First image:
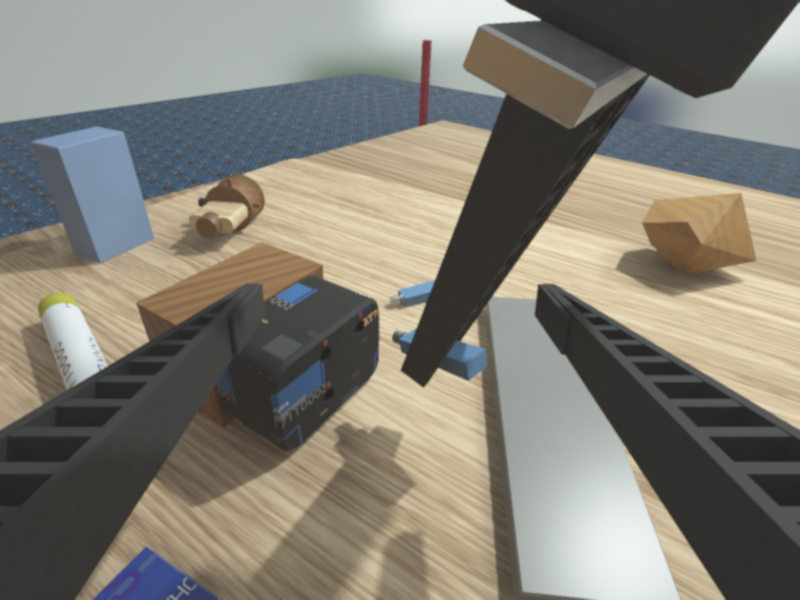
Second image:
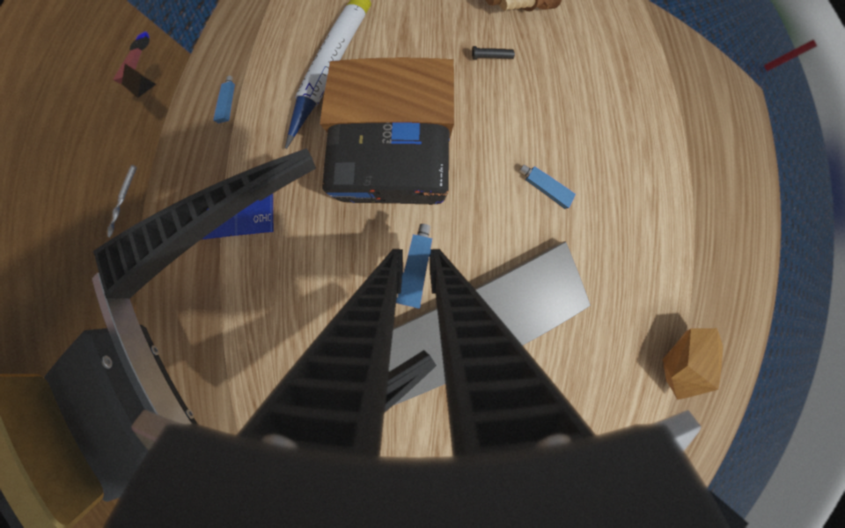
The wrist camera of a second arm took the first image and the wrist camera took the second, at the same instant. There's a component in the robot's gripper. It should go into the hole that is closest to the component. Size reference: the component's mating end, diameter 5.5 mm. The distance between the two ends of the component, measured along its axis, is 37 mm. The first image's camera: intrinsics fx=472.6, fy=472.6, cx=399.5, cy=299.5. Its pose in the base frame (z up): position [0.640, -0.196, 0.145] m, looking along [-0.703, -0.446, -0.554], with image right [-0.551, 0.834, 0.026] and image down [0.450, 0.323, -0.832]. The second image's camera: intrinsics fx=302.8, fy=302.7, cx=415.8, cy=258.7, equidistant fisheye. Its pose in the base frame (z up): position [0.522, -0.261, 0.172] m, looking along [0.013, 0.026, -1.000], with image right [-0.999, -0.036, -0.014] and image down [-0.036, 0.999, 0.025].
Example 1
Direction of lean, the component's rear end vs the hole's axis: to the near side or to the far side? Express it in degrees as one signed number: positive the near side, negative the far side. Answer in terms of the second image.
13.1
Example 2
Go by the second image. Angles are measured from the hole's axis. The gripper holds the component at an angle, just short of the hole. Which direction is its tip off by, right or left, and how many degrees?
Right, 9.8 degrees
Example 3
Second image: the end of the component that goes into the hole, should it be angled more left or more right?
left
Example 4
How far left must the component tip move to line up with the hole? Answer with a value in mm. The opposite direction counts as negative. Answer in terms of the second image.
4.1
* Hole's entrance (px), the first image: (359, 327)
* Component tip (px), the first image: (396, 336)
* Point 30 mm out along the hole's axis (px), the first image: (426, 356)
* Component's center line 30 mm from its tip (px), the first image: (460, 358)
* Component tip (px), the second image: (425, 225)
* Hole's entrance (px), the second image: (417, 193)
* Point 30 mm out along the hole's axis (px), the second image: (414, 259)
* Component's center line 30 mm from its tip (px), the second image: (411, 289)
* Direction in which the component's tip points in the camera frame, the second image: [0.21, -0.96, 0.20]
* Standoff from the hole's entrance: 14.5 mm
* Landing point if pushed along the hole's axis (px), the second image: (426, 194)
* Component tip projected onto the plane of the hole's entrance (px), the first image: (366, 323)
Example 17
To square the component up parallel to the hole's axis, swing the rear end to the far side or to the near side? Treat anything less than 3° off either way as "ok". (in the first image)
Far side
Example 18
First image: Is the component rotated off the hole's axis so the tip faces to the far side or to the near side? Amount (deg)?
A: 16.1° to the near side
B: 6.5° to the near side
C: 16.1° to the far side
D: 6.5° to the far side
C
